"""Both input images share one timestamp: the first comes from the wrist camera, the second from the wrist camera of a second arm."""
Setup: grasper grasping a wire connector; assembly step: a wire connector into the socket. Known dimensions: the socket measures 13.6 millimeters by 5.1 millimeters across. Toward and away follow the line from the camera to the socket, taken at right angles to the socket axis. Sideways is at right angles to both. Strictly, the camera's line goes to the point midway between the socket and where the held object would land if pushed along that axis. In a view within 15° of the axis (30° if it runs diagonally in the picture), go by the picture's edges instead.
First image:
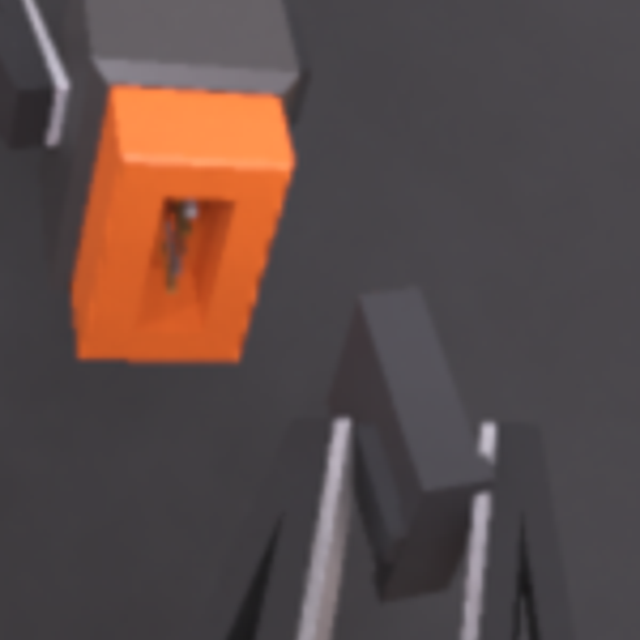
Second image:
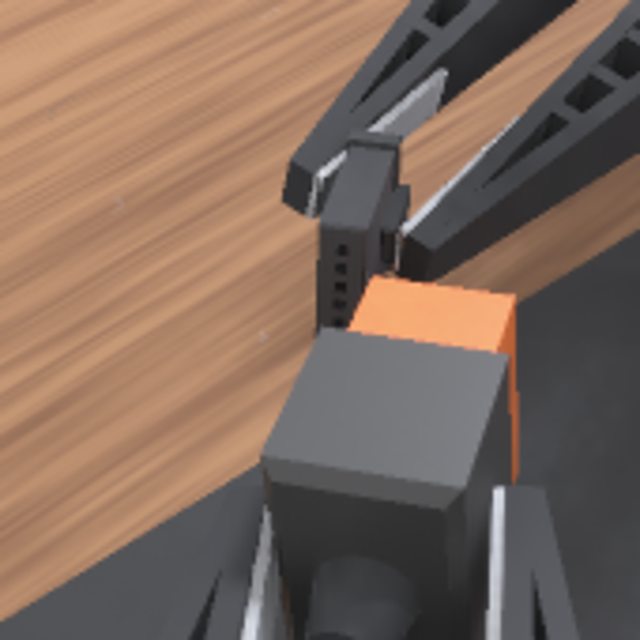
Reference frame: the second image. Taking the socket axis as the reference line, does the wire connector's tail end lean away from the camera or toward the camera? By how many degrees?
Away, 8°
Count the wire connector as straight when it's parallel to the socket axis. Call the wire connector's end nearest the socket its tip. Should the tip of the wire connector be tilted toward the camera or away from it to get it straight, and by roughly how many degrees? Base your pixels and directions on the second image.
Away from the camera, 8°
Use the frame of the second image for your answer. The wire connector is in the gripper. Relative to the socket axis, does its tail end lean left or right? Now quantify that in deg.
Left, 4°
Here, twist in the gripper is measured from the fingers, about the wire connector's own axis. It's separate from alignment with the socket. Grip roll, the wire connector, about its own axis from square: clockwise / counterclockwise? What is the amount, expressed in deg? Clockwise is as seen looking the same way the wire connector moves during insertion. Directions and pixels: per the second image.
Clockwise, 16°
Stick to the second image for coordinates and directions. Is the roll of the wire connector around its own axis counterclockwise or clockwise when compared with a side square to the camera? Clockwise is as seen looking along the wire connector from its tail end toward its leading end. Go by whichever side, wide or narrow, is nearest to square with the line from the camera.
Clockwise
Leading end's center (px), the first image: x=370, y=343
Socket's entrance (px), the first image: x=183, y=267
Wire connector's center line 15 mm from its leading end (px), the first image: x=430, y=524
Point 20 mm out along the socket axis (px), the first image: x=218, y=484
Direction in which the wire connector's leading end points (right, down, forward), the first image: [-0.33, -0.74, 0.59]
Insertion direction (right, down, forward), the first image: [-0.26, -0.65, 0.71]
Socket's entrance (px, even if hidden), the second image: x=449, y=374
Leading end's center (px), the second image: x=340, y=287
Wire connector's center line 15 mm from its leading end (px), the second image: x=371, y=203
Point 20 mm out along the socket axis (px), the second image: x=502, y=233
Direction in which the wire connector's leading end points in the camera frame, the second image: [-0.10, 0.50, -0.86]
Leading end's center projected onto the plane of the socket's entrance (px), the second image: x=311, y=346
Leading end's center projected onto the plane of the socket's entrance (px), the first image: x=350, y=263
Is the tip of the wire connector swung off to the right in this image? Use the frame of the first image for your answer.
No.
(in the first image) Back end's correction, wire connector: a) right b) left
b
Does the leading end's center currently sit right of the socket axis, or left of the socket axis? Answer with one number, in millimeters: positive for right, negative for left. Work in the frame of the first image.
+11.9
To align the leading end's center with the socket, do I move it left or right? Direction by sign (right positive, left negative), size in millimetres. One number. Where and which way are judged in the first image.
-11.9
